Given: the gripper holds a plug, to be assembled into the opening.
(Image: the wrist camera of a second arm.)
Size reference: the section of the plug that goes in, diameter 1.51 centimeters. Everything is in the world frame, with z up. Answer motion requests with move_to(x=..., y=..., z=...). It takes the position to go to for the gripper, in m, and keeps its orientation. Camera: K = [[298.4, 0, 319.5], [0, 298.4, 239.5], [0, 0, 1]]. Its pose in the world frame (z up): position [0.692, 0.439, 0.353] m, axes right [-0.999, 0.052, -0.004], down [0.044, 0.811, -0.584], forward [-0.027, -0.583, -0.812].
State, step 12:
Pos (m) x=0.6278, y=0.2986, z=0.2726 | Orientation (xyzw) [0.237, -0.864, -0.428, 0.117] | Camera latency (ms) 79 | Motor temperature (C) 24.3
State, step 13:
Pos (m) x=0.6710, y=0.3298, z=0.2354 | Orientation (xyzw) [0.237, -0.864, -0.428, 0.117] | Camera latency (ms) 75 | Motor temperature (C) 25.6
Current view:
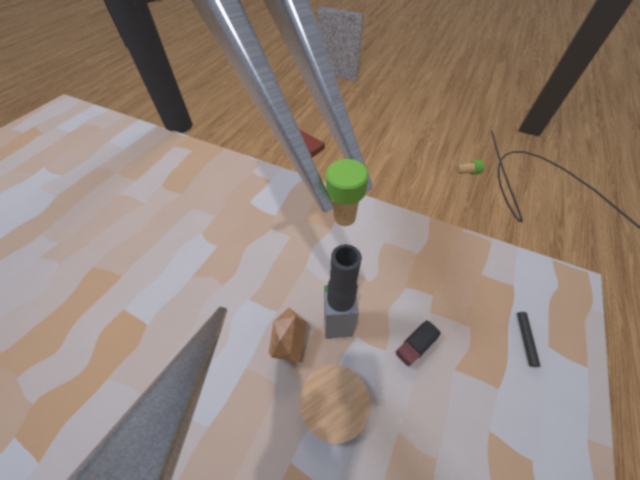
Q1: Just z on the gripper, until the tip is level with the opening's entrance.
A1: move_to(x=0.6710, y=0.3298, z=0.1946)
